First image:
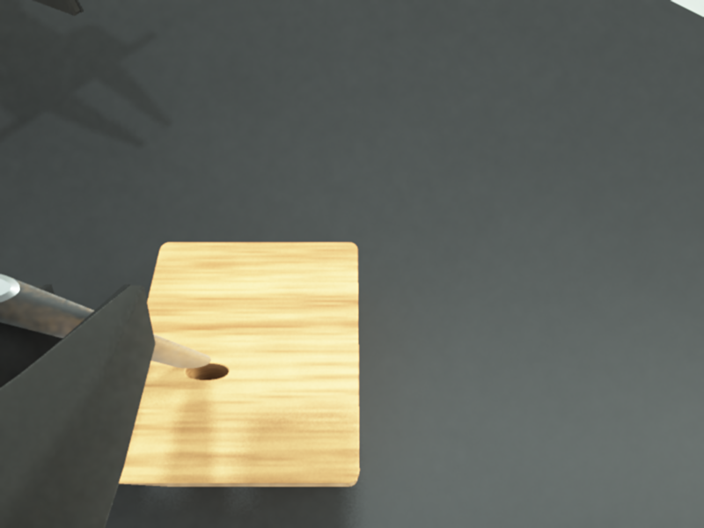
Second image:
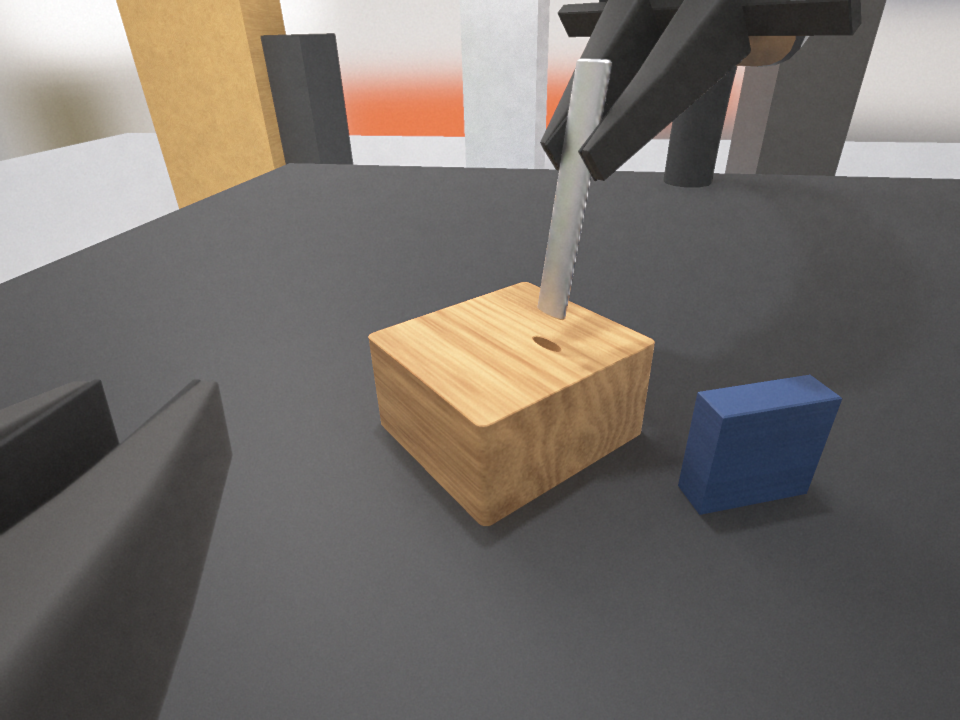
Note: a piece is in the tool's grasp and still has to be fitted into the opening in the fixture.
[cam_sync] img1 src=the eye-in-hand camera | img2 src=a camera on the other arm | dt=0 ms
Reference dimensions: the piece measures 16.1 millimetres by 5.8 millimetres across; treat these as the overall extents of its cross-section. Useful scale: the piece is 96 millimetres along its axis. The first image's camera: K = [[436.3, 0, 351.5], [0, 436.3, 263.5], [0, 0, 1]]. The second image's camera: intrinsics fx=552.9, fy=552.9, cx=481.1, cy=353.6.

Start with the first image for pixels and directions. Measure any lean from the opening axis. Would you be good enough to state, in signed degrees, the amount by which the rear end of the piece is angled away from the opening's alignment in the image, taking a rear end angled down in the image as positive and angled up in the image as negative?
+9°
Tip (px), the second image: (550, 314)
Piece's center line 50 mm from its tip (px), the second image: (571, 193)
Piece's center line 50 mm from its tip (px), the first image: (118, 337)
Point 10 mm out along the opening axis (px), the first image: (198, 364)

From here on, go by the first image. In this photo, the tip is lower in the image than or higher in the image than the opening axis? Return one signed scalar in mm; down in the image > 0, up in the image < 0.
0
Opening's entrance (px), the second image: (546, 343)
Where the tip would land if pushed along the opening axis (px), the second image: (549, 345)
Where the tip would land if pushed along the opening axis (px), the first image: (202, 371)
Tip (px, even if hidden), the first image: (189, 360)
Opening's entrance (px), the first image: (206, 371)
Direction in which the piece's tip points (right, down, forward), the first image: [0.00, 0.32, 0.95]

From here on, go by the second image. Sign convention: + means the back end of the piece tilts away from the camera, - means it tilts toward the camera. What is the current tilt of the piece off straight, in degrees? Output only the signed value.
+6
